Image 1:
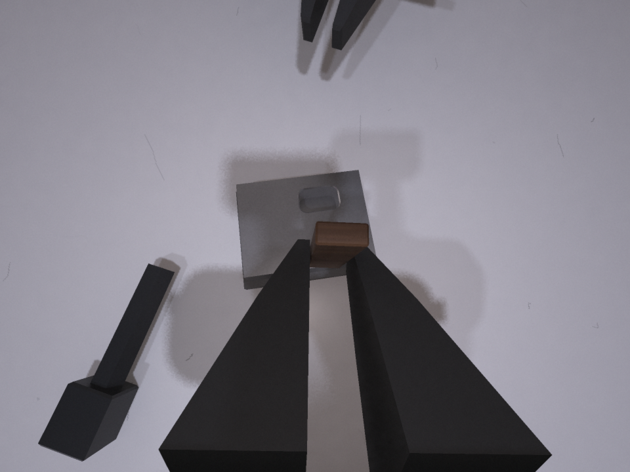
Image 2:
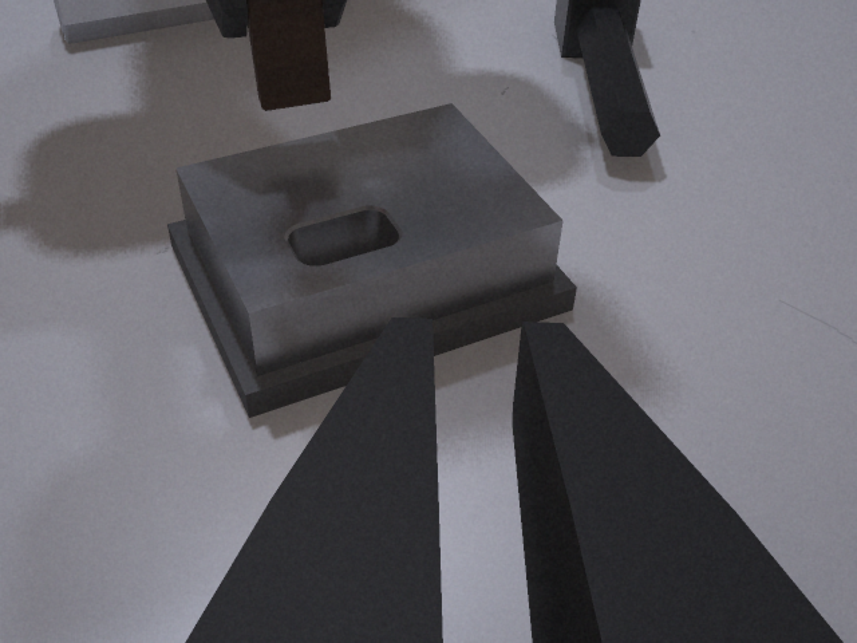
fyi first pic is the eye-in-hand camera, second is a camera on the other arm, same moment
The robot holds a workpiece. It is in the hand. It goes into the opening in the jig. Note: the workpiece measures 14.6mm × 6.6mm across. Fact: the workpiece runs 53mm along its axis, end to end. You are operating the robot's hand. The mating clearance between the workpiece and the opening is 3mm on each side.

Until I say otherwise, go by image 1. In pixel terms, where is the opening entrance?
[318, 198]
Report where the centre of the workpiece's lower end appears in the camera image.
[324, 260]
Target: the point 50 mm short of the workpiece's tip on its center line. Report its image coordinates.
[340, 236]
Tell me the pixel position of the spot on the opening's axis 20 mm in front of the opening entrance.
[320, 181]
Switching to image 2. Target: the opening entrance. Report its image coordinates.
[343, 234]
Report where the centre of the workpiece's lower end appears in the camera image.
[295, 100]
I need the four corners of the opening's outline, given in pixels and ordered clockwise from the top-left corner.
[282, 229], [379, 203], [405, 239], [305, 268]
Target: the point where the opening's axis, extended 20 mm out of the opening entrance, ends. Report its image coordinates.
[339, 146]
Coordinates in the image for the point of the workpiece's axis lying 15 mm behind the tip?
[286, 32]
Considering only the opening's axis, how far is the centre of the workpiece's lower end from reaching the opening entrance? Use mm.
10.3 mm
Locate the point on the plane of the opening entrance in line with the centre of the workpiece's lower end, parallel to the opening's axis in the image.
[298, 142]
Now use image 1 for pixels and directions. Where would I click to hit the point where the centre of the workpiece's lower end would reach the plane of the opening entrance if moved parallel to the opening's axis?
[322, 264]
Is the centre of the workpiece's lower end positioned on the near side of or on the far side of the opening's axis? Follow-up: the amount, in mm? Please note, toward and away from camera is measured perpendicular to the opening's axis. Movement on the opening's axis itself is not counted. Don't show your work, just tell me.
near side, 33.1 mm
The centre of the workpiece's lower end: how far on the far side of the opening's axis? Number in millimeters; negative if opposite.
-33.1
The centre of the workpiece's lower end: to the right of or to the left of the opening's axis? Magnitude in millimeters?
right, 8.0 mm
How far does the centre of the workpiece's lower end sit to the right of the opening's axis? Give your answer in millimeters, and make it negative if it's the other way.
8.0
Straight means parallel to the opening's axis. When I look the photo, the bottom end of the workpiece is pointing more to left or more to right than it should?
left
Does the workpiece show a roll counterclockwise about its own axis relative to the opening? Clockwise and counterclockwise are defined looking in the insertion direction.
no
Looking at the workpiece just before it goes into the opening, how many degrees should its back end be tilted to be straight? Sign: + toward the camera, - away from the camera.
-2°
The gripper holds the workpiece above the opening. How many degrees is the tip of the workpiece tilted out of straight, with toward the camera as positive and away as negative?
-2°
